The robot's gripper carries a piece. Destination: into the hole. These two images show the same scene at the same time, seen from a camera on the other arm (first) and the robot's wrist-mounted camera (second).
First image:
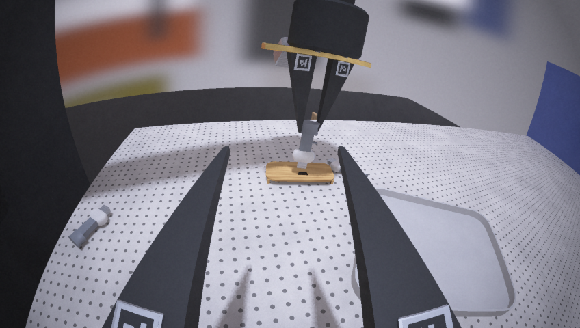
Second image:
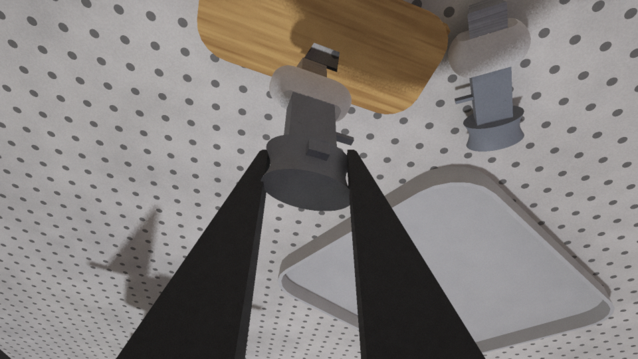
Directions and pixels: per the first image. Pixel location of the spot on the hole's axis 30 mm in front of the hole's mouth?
(305, 153)
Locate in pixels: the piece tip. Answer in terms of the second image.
(311, 69)
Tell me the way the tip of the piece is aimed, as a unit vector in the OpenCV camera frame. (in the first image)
[-0.15, 0.85, 0.50]
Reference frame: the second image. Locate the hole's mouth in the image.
(323, 57)
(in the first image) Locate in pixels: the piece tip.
(301, 167)
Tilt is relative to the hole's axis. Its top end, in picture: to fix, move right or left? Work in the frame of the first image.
left
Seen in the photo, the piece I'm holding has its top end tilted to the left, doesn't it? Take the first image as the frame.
No
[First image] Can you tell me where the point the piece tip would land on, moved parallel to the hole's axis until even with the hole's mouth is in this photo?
(300, 173)
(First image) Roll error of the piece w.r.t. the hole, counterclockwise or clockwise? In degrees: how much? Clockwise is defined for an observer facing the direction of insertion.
Clockwise, 2 degrees
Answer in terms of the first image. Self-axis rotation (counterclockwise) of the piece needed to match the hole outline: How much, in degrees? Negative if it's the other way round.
2
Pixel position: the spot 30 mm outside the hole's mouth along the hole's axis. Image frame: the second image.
(317, 99)
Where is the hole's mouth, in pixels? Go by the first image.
(302, 173)
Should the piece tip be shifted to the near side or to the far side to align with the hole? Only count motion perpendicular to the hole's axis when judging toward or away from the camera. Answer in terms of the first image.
Far side
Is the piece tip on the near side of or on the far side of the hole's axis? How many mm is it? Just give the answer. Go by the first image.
Near side, 1.6 mm
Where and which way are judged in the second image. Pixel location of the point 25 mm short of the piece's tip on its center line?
(310, 108)
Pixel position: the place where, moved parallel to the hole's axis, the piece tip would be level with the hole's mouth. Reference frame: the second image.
(314, 56)
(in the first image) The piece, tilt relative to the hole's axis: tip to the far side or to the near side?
Near side
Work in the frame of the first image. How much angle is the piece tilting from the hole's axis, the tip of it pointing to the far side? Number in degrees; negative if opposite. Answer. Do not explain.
-2
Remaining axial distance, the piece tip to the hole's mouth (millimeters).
10.2 mm
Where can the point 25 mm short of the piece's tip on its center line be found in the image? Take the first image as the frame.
(304, 149)
